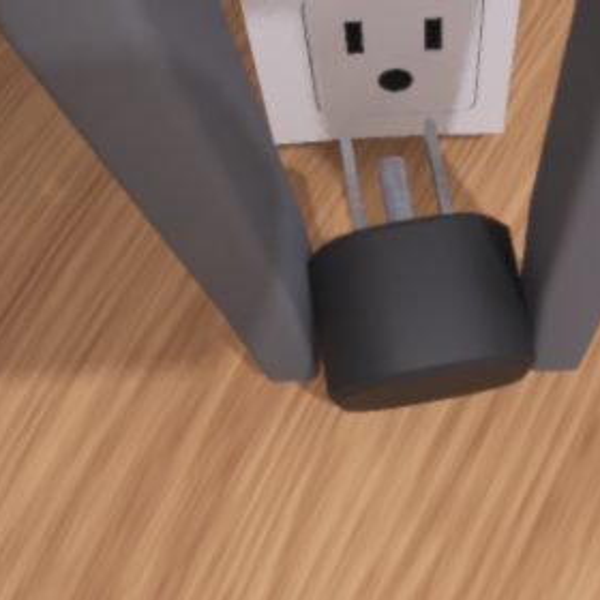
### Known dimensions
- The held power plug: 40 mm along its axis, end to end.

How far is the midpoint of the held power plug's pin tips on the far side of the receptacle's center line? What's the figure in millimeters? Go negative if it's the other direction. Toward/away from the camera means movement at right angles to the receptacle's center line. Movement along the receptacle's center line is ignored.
3.7
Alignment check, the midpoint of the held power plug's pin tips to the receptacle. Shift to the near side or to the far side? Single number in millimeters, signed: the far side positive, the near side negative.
-3.7
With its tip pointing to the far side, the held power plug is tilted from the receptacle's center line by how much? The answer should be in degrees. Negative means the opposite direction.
-14
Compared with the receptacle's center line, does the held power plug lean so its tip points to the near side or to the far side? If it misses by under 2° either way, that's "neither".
near side
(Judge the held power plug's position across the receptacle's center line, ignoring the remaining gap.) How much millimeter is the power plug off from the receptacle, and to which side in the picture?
1.4 mm to the left
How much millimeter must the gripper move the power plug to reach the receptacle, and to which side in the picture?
1.4 mm to the right
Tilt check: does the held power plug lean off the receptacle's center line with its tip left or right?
left
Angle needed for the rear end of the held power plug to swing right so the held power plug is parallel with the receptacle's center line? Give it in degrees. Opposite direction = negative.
-8
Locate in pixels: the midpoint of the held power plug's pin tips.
[388, 146]
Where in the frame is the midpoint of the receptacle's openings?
[394, 57]
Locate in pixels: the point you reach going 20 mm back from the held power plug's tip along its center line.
[410, 262]
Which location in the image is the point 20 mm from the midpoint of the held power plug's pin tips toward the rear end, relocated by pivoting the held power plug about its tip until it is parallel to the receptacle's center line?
[392, 251]
